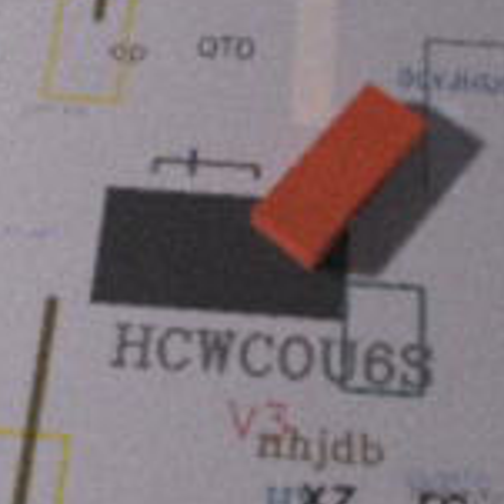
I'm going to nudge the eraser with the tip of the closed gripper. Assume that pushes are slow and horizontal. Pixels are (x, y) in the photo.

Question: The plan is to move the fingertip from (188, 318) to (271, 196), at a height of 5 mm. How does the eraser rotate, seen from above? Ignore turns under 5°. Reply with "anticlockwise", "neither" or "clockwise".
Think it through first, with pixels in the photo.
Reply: In the photo, it goes mostly up.
The center of mass is at (340, 173).
The push's line passes left of the center of mass.
Pushing up, left of the center of mass, turns it clockwise.
Answer: clockwise
